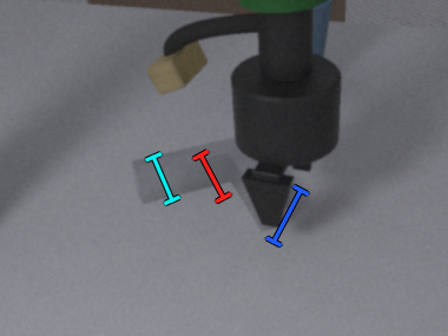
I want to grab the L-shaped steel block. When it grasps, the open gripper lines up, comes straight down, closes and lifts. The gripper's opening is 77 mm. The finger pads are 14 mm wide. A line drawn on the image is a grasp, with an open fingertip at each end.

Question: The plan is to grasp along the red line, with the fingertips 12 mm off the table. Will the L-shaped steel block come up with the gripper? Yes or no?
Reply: Yes
